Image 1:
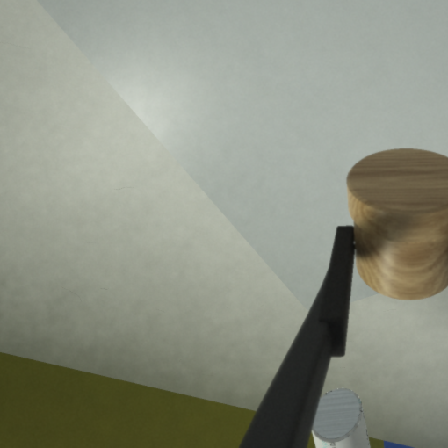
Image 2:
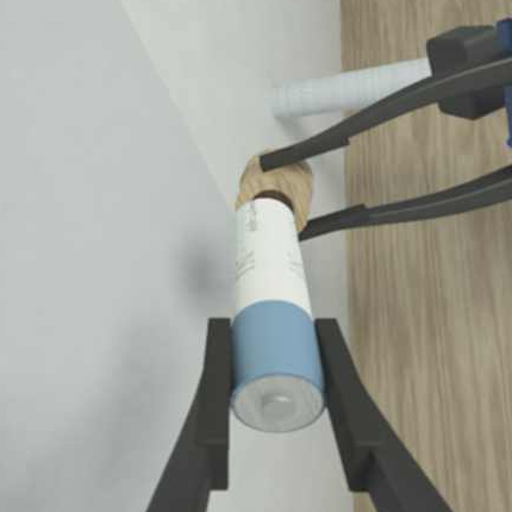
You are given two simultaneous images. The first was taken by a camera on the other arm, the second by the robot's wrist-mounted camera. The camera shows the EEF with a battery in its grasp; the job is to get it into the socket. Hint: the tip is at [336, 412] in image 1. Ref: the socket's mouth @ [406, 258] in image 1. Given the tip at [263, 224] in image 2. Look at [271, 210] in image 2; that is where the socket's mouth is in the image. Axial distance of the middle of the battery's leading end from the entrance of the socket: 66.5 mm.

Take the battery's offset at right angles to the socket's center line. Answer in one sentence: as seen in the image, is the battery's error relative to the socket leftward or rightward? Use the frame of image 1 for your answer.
Its error is leftward.
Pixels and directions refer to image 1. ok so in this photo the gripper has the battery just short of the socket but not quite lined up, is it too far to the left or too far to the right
too far to the left
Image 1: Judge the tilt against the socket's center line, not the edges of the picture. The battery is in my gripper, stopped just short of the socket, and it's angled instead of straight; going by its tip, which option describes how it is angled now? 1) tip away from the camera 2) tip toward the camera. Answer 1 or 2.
1
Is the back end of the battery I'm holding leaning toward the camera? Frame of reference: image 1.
Yes.
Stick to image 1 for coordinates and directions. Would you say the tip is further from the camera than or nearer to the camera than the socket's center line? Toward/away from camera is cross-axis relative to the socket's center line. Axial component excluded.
nearer
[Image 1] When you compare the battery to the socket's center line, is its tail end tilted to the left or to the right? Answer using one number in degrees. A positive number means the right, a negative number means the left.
6
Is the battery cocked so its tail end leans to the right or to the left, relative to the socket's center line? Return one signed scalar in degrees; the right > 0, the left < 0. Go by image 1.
6
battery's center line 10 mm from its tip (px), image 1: [340, 430]
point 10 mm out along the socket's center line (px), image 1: [405, 279]
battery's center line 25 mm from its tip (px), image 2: [267, 271]
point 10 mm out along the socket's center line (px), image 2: [269, 220]
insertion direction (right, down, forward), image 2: [0.17, -0.46, 0.87]
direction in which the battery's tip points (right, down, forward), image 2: [0.01, -0.52, 0.85]
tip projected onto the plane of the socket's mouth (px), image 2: [280, 151]
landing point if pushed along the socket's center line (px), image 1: [323, 289]
